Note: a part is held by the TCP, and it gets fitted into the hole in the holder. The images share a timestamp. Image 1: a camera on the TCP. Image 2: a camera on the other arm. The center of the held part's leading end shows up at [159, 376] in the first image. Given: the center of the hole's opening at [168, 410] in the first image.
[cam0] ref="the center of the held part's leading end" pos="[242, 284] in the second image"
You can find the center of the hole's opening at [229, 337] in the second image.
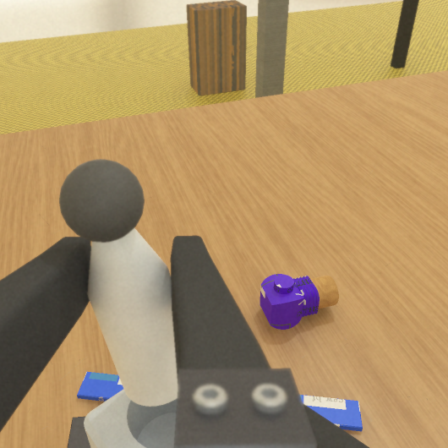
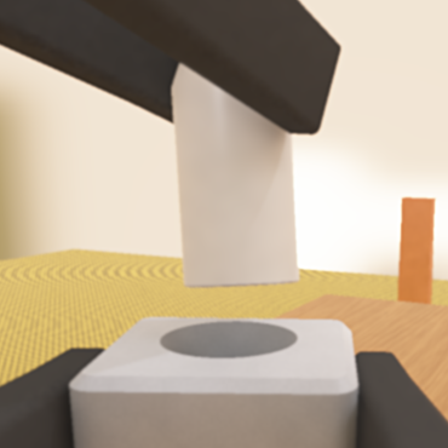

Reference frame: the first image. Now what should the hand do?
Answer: Tilt the part's tail end 7.3° to the right and 6.2° nearer to the camera, pivoting on its leading end. Move the part 1.8 mm to the right and 7.6 mm nearer to the camera. Then guide it straight in.
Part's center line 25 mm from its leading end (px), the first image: [143, 326]
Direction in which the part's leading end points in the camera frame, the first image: [0.17, 0.85, 0.49]
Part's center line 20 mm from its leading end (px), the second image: [237, 199]
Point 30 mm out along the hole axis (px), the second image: [227, 206]
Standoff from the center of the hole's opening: 11.1 mm
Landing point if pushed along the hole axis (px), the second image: [243, 329]
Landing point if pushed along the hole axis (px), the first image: [161, 394]
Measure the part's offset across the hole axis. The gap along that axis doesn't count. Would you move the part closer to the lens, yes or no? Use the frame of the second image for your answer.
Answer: Yes
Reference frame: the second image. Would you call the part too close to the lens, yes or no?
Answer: No
